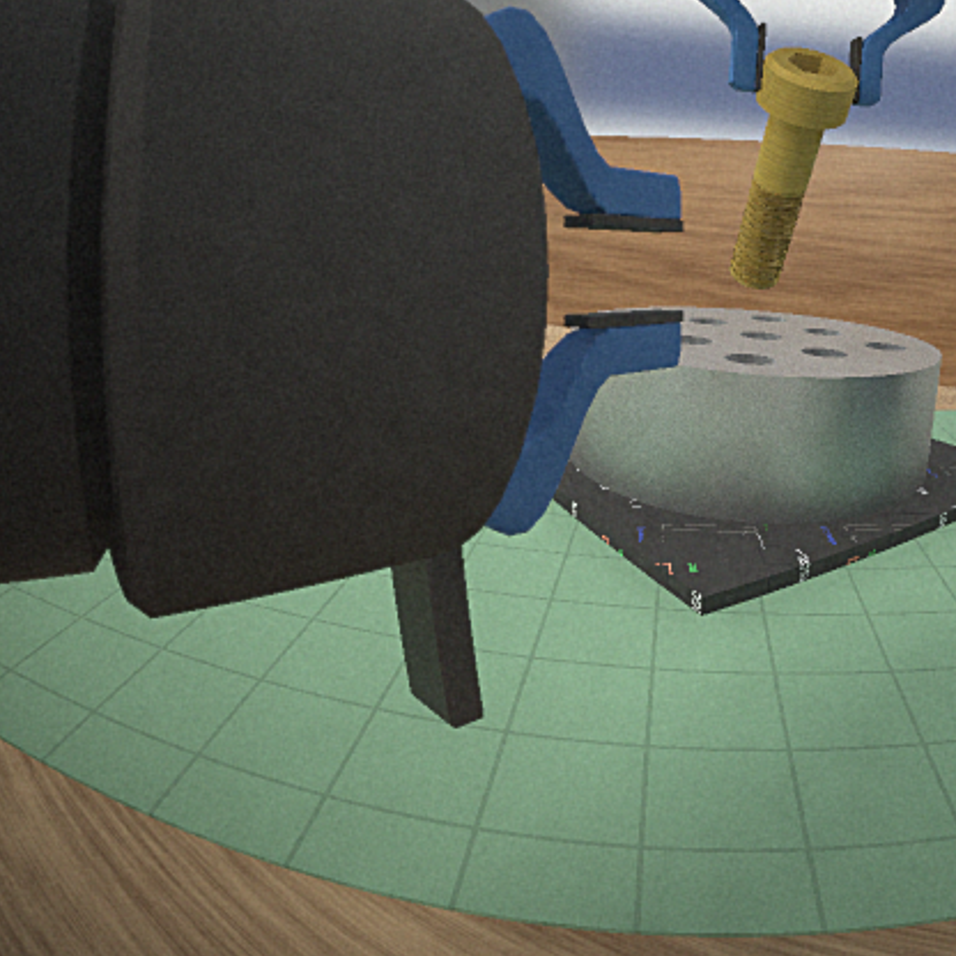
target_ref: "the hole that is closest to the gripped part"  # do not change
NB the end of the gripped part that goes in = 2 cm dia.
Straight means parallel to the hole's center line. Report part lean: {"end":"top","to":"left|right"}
{"end":"top","to":"right"}
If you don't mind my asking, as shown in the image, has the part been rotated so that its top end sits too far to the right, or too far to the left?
Its top end sits 9° too far to the right.
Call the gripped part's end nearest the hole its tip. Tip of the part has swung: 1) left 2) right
1
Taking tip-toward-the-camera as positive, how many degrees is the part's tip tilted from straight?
-33 degrees
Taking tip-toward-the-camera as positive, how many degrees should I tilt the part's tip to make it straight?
33 degrees
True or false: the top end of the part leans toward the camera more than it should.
True
